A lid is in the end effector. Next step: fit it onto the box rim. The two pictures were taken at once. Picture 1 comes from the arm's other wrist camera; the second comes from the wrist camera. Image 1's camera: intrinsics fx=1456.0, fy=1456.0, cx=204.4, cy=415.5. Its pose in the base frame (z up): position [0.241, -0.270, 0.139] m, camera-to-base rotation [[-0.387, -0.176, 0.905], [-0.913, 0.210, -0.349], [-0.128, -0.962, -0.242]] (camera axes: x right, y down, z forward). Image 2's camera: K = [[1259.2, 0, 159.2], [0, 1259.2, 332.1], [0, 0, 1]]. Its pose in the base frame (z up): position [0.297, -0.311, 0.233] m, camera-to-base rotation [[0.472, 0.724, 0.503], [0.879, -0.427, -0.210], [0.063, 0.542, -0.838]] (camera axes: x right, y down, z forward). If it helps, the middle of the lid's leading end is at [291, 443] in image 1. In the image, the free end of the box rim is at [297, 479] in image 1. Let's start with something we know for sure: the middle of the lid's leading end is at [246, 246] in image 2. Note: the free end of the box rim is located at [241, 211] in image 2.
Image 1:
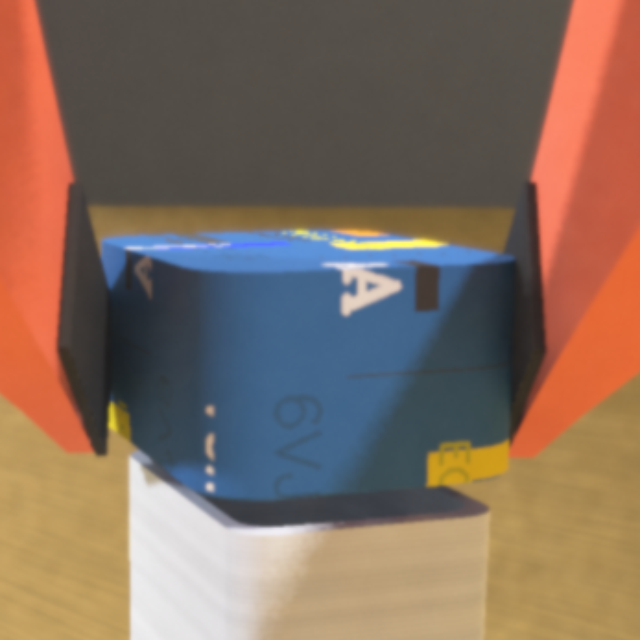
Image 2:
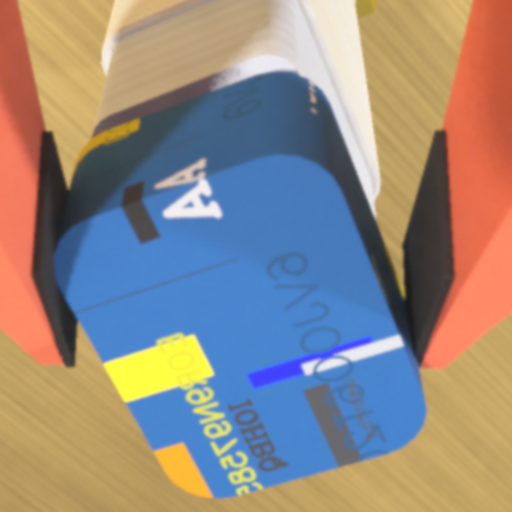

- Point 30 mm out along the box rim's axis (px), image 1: [303, 174]
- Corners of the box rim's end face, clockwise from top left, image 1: [121, 450], [340, 435], [505, 514], [239, 538]
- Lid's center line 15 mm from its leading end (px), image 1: [292, 296]
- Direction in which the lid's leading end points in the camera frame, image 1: [0.01, 0.98, 0.20]
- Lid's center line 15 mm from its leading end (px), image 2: [245, 318]
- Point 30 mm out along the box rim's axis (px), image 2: [236, 362]
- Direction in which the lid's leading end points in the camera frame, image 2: [0.06, -0.59, 0.81]
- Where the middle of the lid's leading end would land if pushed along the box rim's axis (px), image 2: [246, 233]
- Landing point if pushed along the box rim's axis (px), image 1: [291, 471]
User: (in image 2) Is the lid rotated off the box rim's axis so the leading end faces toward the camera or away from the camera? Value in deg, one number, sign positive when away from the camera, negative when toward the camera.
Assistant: 0.3
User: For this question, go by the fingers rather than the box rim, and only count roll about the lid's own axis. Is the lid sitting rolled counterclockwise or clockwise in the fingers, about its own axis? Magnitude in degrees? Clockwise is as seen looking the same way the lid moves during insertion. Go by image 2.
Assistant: Counterclockwise, 21.9 deg
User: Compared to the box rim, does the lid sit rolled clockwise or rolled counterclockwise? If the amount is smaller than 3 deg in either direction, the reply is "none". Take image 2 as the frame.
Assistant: none
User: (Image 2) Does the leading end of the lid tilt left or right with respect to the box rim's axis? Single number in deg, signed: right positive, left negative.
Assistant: -0.8
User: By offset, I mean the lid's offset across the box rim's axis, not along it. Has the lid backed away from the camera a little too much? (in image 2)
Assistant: Yes
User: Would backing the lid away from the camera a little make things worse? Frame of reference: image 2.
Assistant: Yes
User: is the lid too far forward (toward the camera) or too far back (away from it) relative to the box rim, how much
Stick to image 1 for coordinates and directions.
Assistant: too far back, 3 mm
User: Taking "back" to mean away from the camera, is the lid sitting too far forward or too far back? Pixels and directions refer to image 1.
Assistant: too far back
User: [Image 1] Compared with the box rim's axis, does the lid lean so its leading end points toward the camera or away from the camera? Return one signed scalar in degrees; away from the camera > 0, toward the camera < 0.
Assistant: 0.3
